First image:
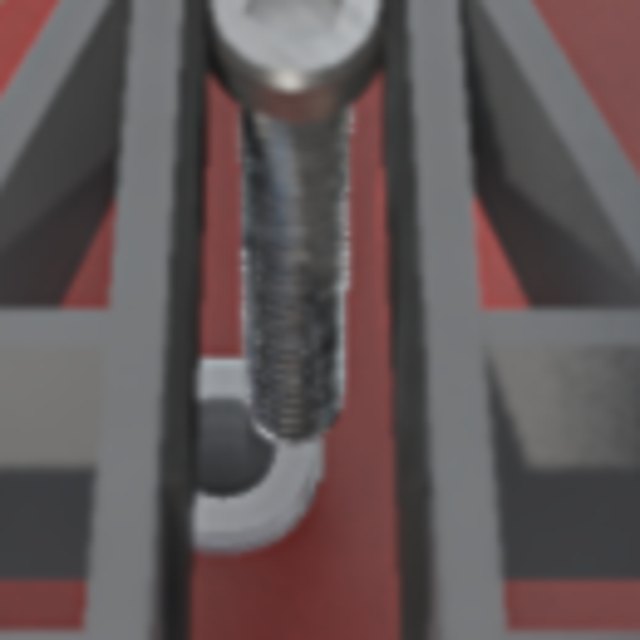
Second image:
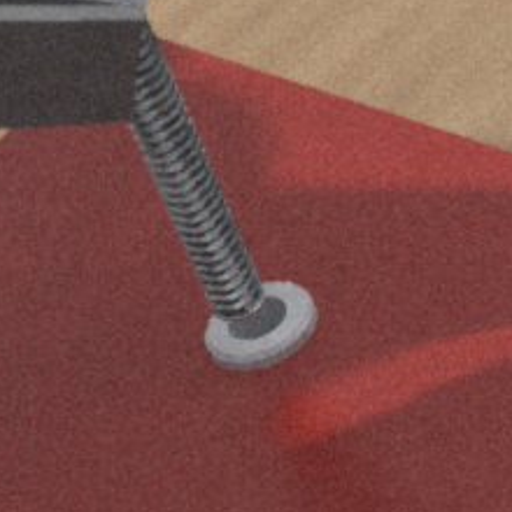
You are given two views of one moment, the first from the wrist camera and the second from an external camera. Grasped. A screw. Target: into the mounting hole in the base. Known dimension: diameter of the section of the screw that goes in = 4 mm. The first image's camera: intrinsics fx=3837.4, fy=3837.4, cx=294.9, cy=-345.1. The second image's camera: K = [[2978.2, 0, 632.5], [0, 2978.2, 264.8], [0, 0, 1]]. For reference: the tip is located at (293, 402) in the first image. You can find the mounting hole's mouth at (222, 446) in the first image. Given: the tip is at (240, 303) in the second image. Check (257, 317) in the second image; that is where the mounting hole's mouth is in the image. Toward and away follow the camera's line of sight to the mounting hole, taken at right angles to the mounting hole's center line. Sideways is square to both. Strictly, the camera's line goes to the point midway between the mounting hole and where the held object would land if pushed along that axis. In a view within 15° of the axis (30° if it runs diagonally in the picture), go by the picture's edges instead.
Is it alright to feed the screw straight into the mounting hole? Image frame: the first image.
Not yet. Tilt the screw's tail end 2 degrees to the near side, pivoting on its tip. Move the screw 2.9 mm left. Then push it straight in.
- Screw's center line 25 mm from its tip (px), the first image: (295, 73)
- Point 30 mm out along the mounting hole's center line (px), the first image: (209, 85)
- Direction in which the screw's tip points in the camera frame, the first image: [0.00, 0.61, 0.79]
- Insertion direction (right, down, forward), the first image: [0.00, 0.58, 0.82]
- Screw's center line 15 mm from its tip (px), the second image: (167, 139)
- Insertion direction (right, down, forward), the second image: [0.27, 0.72, 0.64]
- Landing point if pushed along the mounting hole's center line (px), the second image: (260, 343)
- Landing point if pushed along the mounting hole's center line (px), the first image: (293, 443)
